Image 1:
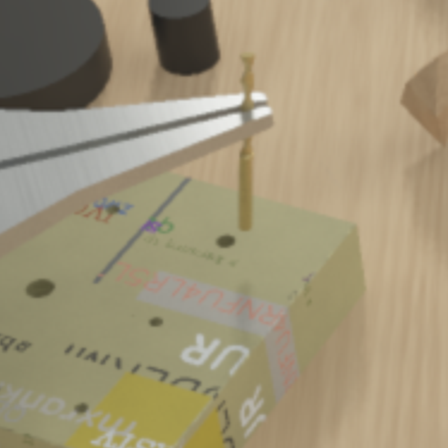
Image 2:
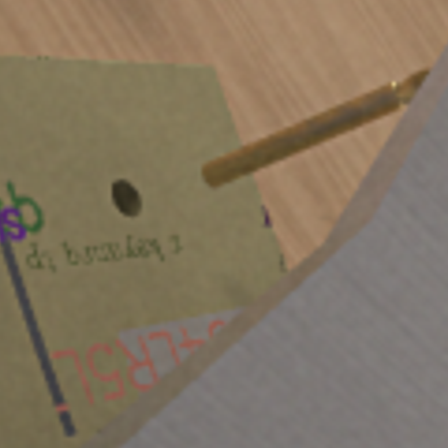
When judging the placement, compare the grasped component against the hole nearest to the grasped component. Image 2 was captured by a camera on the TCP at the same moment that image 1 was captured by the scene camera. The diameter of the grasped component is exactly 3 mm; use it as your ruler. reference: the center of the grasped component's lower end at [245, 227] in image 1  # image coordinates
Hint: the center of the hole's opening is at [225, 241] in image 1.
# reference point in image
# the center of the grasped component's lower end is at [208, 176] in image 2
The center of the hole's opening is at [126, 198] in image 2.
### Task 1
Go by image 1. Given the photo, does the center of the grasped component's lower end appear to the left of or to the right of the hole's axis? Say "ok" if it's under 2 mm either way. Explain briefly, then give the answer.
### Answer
Leading end at [245, 227], hole at [225, 241]
Gap along the axis ≈ 6.7 mm
Pushed straight in, it lands at [249, 250]
Its miss has a component of 22.0 px to the right
Scale that way ≈ 4.6 px/mm
Offset = 22.0 / 4.6 = 4.8 mm
So: Right
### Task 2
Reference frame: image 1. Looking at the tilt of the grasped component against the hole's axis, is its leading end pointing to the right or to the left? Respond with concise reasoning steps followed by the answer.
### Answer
Leading end at [245, 227]
50 mm back along its center line: [247, 68]
If it were straight, that would be at [212, 47]
The difference has a component of 30.1 px to the right
At about 4.92 px/mm, that's 30.1 / 4.92 = 6.1 mm
Its rear end leans asin(6.1 / 50) = 7° that way, so its leading end points to the left
So: Left
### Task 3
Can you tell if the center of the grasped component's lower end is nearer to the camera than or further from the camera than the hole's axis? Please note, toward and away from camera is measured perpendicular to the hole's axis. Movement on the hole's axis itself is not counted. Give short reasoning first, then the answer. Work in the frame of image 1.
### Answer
Image 1: leading end at [245, 227], hole at [225, 241]
Image 2: leading end at [208, 176], hole at [126, 198]
Let g be the gap along the axis, d the offset away from image 1's camera, and s the offset to the right in image 1
s ≈ 4.8 mm
In image 1 it looks 2.4 mm out along the axis: 0.77 g + 0.64 d = 2.4
In image 2 it looks 2.5 mm across the axis (down is positive): -0.94 d - 0.33 s = 2.5
Solving: g = 6.7 mm, d = -4.3 mm
So: Nearer
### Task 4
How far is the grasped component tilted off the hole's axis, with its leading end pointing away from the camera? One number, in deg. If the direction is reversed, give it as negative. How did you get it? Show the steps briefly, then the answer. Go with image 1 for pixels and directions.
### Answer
If it were straight, the grasped component would be seen about 50° from end-on
It's seen about 42° from end-on
Its rear end leans 50 - 42 = 8° nearer to the camera, so its leading end points further from the camera
So: 8
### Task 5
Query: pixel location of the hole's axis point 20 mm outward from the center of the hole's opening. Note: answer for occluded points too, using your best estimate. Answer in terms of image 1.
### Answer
[212, 173]
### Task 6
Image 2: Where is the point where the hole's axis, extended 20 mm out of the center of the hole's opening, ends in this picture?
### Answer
[255, 121]
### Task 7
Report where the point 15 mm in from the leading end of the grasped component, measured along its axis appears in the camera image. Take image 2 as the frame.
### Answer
[324, 126]
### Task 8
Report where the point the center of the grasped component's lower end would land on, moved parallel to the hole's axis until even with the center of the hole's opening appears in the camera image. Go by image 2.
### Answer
[167, 200]
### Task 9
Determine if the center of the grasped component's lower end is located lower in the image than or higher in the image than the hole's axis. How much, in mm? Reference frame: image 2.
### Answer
2.4 mm lower
